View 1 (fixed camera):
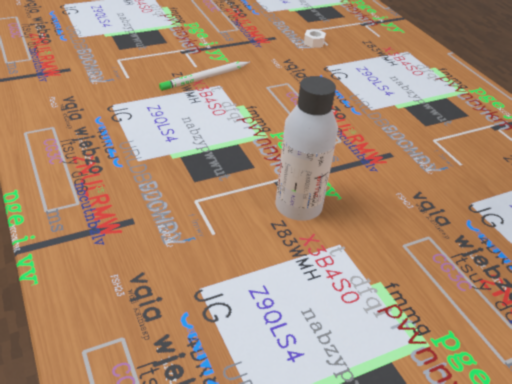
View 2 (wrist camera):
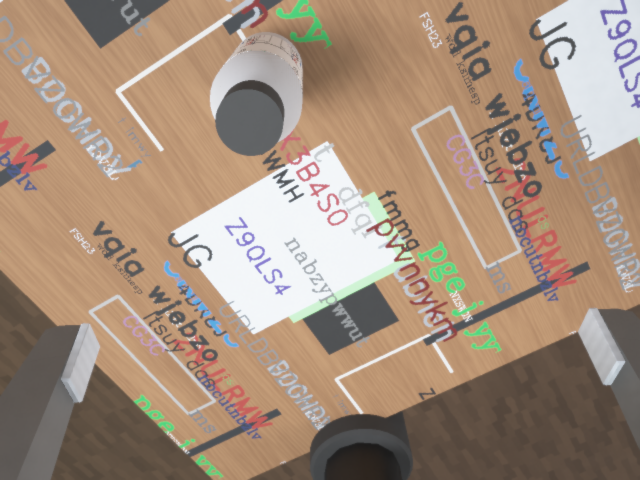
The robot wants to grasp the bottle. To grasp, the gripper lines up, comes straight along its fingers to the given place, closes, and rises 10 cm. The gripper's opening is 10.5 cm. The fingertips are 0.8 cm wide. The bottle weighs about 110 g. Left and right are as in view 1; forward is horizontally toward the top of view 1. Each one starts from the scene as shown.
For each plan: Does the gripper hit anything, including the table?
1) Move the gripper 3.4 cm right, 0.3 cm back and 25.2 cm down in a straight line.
Yes.
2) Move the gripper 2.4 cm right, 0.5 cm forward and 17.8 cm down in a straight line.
Yes.
